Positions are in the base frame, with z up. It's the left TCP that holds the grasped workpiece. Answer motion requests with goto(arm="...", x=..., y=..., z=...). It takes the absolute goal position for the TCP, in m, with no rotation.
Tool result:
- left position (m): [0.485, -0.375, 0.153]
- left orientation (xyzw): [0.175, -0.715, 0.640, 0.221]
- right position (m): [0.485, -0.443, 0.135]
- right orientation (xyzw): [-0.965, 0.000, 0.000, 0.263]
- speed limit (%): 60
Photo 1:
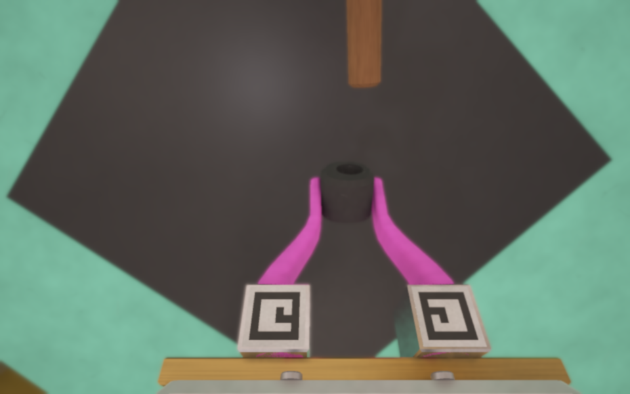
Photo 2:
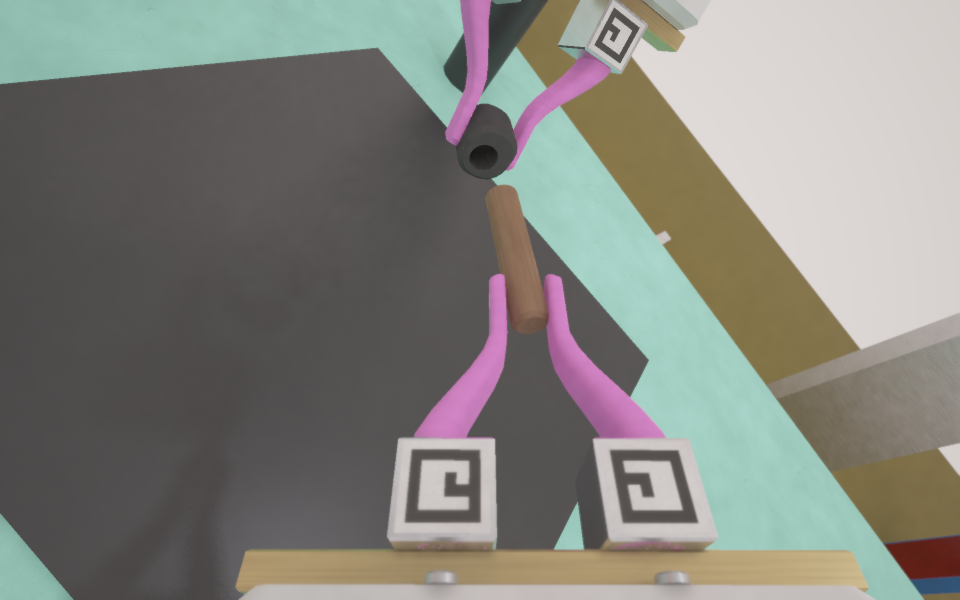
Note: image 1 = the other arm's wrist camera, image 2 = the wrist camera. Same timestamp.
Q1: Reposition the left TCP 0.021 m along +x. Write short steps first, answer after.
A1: Now at [0.485, -0.375, 0.153]
Move by [0.021, 0.000, 0.000]
x: 0.485 + 0.021 = 0.506
y: -0.375 + 0.000 = -0.375
z: 0.153 + 0.000 = 0.153
Answer: goto(arm="left", x=0.506, y=-0.375, z=0.153)
